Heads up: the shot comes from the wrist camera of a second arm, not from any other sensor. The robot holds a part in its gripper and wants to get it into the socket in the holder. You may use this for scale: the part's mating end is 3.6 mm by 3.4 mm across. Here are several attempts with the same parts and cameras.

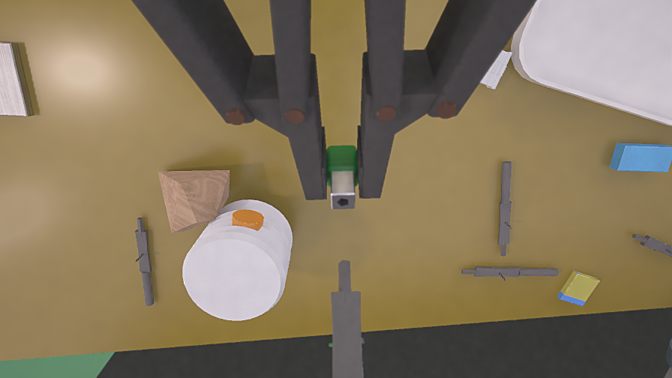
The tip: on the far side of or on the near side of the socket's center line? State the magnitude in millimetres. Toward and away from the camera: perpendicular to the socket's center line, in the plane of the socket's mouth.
0.0 mm

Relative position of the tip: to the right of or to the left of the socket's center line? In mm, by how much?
0.0 mm

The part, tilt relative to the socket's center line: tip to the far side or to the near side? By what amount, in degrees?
0°
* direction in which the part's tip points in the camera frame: [-0.01, -0.72, 0.69]
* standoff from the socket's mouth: 23.6 mm

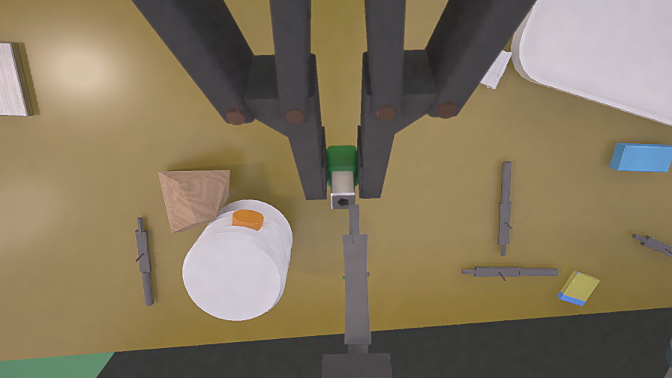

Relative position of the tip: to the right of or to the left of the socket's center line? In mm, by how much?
right, 3.7 mm

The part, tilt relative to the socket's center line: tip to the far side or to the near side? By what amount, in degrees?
near side, 30°
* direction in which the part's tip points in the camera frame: [-0.01, -0.97, 0.23]
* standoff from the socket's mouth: 1.5 mm
